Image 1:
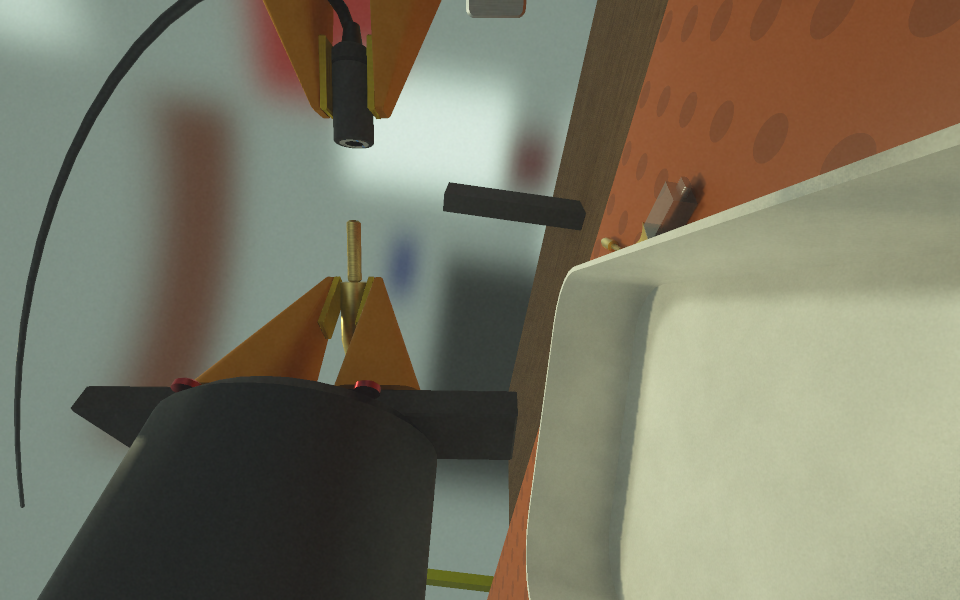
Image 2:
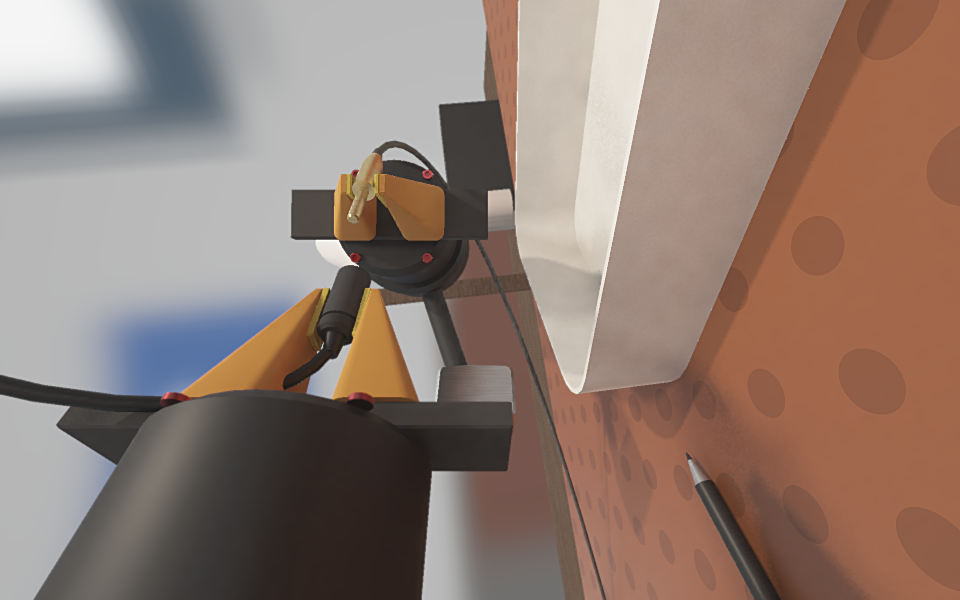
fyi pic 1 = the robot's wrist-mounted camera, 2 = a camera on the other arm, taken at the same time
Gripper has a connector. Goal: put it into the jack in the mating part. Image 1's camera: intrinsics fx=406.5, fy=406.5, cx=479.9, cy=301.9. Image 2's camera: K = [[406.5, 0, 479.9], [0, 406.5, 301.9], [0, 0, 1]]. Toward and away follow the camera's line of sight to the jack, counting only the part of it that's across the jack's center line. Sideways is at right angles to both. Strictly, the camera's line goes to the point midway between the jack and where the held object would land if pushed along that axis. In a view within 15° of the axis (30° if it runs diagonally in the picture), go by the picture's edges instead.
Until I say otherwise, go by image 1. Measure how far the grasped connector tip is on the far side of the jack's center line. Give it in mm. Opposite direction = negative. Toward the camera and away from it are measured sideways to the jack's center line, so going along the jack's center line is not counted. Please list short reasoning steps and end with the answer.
Image 1: tip at [353, 220], jack at [354, 143]
Image 2: tip at [352, 219], jack at [354, 276]
Let g be the gap along the axis, d the offset away from image 1's camera, and s the offset to the right in image 1
s ≈ -0.5 mm
In image 1 it looks 21.1 mm out along the axis: 0.96 g + 0.26 d = 21.1
In image 2 it looks -6.0 mm across the axis (right is positive): -0.68 d + 0.74 s = -6.0
Solving: g = 19.7 mm, d = 8.3 mm
Answer: +8.3
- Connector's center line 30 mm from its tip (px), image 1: [355, 322]
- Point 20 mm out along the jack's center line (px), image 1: [355, 219]
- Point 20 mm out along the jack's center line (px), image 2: [367, 237]
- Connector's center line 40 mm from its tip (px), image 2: [374, 161]
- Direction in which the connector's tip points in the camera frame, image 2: [0.00, 0.72, -0.69]
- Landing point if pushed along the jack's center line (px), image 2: [338, 257]
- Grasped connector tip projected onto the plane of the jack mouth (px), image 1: [352, 151]
